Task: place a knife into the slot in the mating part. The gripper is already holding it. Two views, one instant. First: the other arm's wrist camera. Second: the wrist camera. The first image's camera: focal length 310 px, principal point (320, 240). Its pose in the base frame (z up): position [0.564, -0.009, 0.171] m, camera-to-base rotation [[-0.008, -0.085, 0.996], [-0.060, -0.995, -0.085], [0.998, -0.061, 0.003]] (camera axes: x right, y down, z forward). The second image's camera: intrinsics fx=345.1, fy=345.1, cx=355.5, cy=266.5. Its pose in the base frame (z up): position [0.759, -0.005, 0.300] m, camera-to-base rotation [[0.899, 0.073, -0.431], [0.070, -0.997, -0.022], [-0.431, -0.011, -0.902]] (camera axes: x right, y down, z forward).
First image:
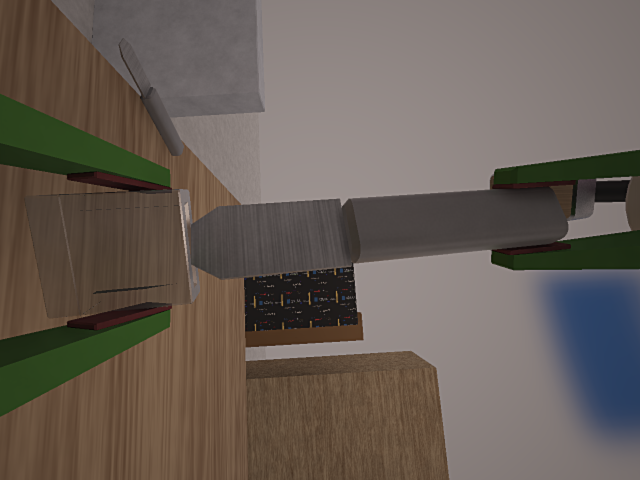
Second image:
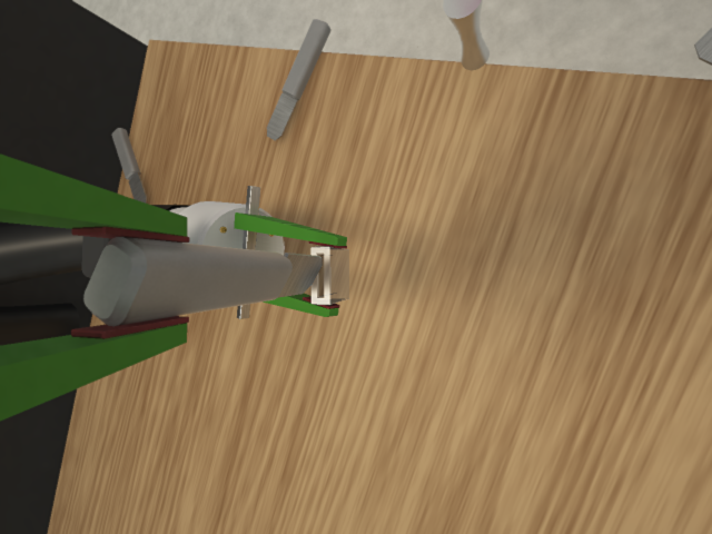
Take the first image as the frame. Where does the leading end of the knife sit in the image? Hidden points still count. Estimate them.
(191, 244)
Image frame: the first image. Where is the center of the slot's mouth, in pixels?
(190, 244)
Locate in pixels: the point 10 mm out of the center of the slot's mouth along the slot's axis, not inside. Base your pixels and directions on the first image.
(225, 242)
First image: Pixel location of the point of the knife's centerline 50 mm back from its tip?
(355, 230)
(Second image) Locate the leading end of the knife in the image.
(316, 274)
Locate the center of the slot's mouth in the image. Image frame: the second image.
(320, 275)
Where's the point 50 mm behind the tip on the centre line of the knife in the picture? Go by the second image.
(271, 276)
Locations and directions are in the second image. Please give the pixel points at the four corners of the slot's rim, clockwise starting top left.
(318, 254), (322, 254), (322, 296), (318, 296)
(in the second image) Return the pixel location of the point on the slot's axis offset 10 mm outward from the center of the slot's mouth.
(313, 276)
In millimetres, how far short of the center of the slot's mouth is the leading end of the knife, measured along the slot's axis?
0.7 mm
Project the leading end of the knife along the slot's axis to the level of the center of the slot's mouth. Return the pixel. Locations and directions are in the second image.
(316, 274)
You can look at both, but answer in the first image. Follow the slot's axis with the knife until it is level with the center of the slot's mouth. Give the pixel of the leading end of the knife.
(189, 244)
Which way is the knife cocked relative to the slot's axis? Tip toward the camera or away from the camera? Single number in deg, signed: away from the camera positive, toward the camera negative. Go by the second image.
0
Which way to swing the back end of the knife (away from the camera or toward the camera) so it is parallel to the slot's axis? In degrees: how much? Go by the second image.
0°
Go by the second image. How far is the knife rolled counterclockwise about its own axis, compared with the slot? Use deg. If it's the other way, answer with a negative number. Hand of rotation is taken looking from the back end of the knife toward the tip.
-30
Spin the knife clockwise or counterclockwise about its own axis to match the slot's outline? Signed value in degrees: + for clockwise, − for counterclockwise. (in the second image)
-30
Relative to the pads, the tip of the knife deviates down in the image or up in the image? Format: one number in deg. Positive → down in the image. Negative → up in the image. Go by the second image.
0
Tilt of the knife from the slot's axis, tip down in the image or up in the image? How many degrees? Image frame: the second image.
Down, 1°
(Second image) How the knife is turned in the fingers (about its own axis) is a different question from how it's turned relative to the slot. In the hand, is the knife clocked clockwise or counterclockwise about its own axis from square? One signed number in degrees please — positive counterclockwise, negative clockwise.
-30
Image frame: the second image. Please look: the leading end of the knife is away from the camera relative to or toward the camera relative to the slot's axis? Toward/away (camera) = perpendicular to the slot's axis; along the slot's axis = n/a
Away
